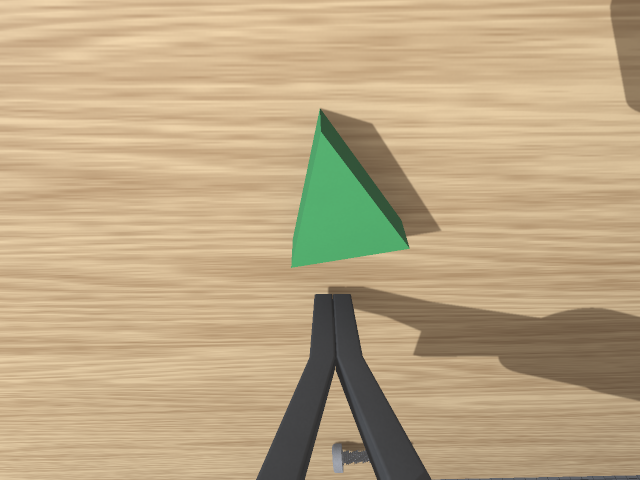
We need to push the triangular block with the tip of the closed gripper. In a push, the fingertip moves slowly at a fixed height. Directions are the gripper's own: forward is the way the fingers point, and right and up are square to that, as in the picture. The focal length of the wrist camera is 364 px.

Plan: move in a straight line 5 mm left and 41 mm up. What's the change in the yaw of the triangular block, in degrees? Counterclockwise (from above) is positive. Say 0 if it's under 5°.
-15

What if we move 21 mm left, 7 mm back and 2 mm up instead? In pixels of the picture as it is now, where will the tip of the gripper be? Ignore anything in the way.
[281, 313]
